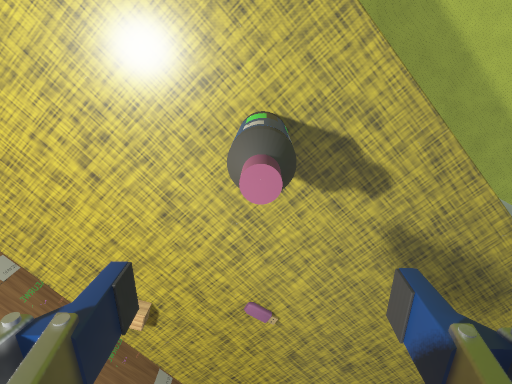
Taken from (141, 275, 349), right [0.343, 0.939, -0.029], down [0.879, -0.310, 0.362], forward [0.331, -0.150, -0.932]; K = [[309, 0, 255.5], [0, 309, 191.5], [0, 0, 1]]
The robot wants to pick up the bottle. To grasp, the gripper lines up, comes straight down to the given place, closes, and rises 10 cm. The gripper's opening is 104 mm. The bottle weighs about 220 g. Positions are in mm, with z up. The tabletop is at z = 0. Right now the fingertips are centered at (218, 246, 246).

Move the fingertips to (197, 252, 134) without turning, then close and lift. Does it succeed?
Yes

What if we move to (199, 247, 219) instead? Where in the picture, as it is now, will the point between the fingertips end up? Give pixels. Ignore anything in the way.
(250, 218)

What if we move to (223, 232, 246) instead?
(234, 307)

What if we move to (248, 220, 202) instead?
(238, 292)

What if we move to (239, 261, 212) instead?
(302, 271)

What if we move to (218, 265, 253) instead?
(307, 287)

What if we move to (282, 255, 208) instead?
(312, 327)

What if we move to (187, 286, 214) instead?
(321, 166)
